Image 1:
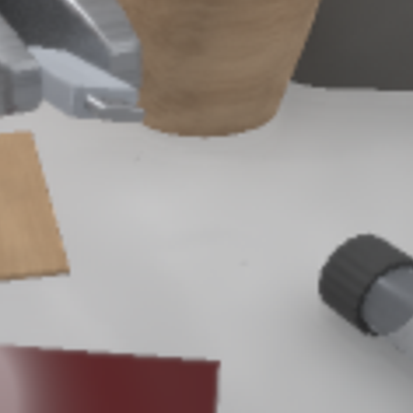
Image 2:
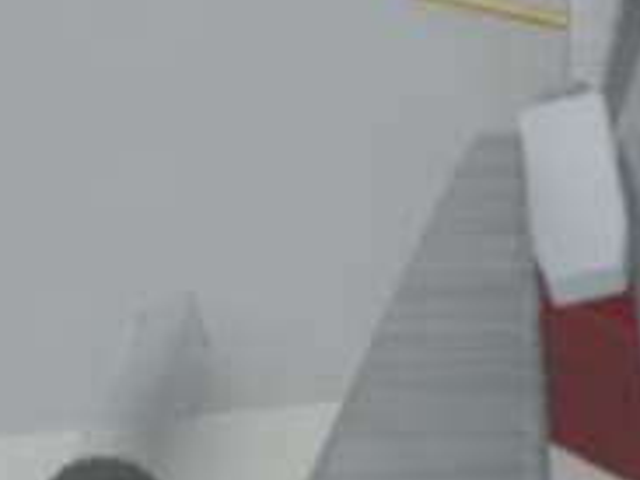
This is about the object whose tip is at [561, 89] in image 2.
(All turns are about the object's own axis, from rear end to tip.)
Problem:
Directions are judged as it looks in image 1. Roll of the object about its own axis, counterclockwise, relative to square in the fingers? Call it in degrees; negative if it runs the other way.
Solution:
-14
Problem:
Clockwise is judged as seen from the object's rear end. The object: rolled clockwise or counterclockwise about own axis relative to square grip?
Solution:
Counterclockwise
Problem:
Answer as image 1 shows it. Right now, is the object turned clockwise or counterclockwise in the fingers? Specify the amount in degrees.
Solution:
Clockwise, 14°
